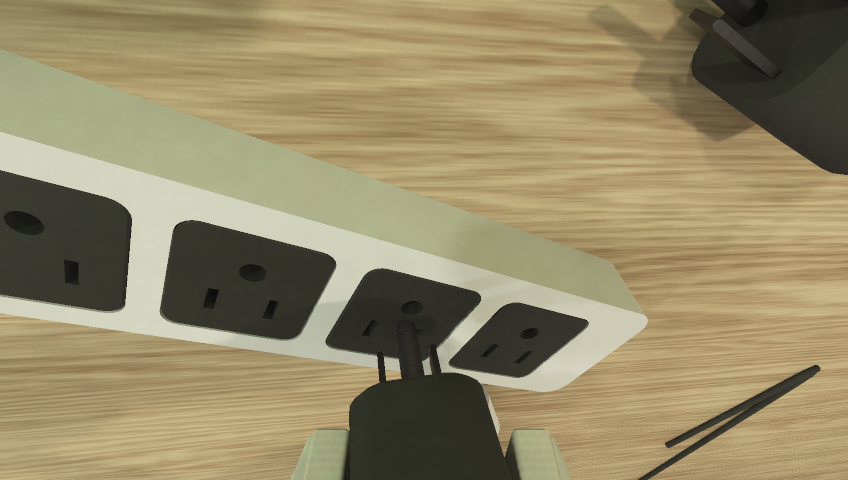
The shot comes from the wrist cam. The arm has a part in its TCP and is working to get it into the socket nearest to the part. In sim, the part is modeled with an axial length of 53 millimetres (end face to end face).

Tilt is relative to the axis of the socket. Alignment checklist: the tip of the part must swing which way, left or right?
right
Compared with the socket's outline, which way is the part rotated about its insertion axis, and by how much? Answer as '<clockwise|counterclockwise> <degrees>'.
counterclockwise 27.6
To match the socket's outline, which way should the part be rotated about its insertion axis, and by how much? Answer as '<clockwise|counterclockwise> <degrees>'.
clockwise 27.6
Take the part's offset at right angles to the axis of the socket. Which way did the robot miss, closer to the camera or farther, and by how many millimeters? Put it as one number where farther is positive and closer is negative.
-1.2 mm
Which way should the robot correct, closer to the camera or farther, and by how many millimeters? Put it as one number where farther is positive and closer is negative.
+1.2 mm
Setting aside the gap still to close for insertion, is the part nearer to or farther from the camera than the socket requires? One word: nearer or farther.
nearer
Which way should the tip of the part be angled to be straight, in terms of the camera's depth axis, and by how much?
Toward the camera, 6.6°
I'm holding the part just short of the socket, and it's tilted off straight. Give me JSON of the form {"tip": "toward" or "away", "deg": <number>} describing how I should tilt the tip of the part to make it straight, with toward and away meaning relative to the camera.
{"tip": "toward", "deg": 6.6}
